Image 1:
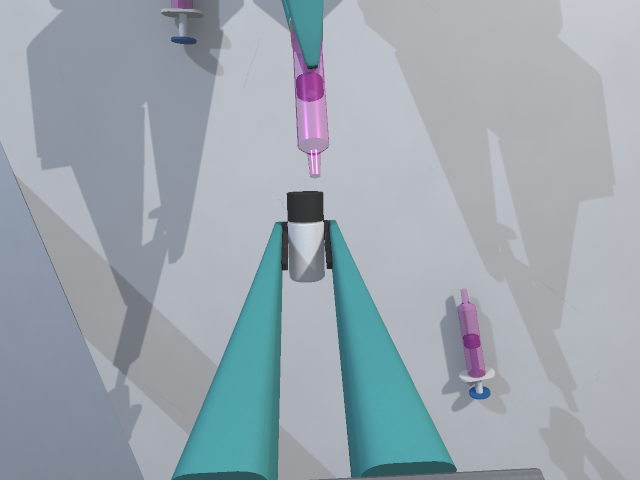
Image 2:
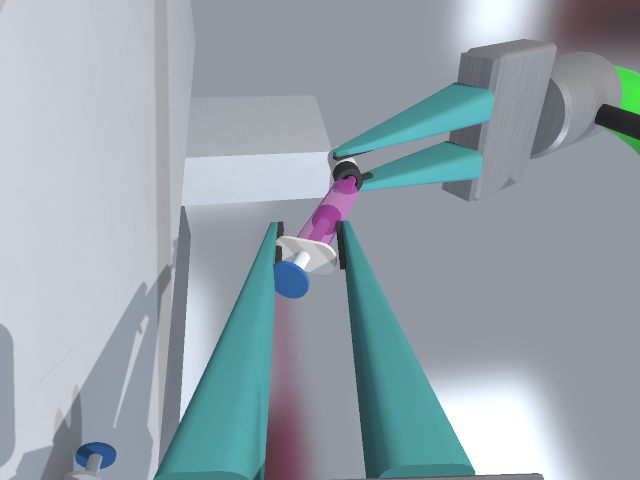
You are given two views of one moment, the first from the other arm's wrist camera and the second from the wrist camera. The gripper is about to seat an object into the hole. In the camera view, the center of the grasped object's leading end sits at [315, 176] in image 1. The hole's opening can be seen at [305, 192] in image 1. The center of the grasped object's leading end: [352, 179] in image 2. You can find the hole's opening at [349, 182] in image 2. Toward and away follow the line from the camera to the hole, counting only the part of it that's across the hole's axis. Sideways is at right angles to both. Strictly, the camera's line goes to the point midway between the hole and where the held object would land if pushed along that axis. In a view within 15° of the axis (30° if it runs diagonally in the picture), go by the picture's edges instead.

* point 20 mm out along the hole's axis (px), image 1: [303, 138]
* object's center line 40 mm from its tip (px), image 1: [309, 84]
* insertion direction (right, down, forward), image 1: [0.02, 0.99, 0.16]
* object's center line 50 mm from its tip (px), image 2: [317, 233]
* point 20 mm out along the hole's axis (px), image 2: [356, 200]
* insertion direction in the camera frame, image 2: [-0.11, -0.53, 0.84]
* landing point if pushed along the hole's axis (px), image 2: [349, 174]
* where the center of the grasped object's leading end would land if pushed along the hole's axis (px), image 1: [315, 191]

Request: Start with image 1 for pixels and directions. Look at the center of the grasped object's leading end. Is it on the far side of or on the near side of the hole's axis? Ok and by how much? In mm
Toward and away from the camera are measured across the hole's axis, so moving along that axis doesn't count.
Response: 0 mm

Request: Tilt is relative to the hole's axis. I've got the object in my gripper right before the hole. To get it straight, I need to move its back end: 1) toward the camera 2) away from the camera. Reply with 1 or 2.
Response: 1

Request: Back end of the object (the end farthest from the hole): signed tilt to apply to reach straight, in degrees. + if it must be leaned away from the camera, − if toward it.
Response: -25°

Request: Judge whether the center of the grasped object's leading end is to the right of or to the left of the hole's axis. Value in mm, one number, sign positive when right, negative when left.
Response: 4

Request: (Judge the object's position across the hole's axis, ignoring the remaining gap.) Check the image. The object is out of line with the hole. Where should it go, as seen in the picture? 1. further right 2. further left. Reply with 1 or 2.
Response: 2

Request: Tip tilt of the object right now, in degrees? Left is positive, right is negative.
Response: -2°
